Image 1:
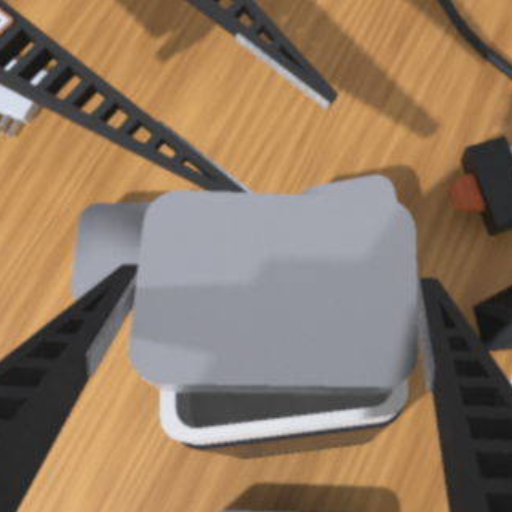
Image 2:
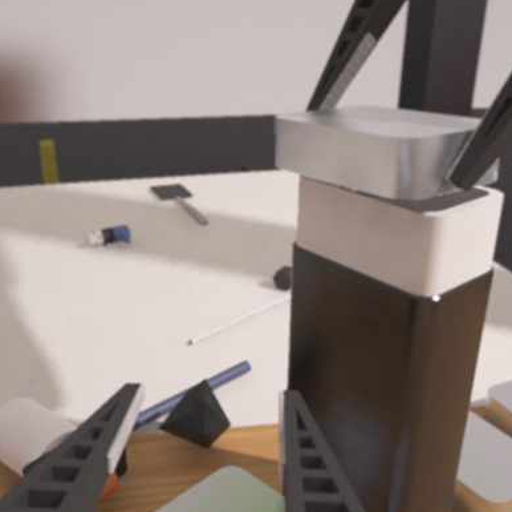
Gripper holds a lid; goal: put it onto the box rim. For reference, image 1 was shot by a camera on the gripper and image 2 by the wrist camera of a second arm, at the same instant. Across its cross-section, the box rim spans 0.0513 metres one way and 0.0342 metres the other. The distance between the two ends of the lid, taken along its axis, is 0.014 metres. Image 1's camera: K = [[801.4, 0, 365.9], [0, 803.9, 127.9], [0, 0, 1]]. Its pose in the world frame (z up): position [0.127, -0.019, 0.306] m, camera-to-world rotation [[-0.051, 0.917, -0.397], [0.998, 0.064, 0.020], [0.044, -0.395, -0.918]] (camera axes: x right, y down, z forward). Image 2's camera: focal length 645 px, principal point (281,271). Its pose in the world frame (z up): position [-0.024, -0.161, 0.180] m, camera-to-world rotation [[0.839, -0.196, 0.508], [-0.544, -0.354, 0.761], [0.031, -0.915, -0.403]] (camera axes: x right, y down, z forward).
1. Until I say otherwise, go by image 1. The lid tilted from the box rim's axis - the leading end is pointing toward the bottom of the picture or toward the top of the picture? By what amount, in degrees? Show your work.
Leading end at (278,300)
10 mm back along its center line: (278,290)
If it were straight, that would be at (275,290)
The difference has a component of 0.5 px toward the top of the picture
At about 5.01 px/mm, that's 0.5 / 5.01 = 0.1 mm
Its back end leans asin(0.1 / 10) = 1° that way, so its leading end points toward the bottom of the picture
So: 1 degree down
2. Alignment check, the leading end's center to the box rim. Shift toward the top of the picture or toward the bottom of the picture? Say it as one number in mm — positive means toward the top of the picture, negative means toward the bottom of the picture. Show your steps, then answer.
Leading end at (278,300), box rim at (281,343)
Gap along the axis ≈ 4.4 mm
Pushed straight on, it lands at (279,304)
Its miss has a component of 38.5 px toward the top of the picture
Scale that way ≈ 4.75 px/mm
Offset = 38.5 / 4.75 = 8.1 mm
So: -8.1
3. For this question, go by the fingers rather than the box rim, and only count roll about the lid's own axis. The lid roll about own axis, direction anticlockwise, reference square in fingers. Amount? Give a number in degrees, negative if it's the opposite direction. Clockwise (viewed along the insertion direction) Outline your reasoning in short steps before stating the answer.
Across its leading end, its midline runs from (146,297) to (405,303)
Square in the fingers, that would run from (147,292) to (405,308)
So it's rolled about 2° anticlockwise
So: 2
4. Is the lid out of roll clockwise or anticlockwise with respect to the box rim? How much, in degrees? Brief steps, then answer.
Across its leading end, its midline runs from (146,297) to (405,303)
Matched to the box rim, that would run from (145,313) to (404,288)
So it's rolled about 7° clockwise
So: 7 degrees clockwise
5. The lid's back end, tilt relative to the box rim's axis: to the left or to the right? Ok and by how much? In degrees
4 degrees right
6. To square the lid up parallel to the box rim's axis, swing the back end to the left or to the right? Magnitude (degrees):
4 degrees left
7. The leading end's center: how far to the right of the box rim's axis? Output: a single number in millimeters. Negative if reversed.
-0.8
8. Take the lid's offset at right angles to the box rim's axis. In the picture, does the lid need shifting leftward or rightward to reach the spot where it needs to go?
It needs shifting rightward.
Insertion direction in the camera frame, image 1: [-0.04, 0.39, 0.92]
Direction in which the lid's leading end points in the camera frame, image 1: [-0.11, 0.40, 0.91]
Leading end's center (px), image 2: (380,172)
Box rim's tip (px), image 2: (397,183)
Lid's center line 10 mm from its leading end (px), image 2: (381,135)
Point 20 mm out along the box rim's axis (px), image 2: (405,111)
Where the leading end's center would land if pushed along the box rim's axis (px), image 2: (378,188)
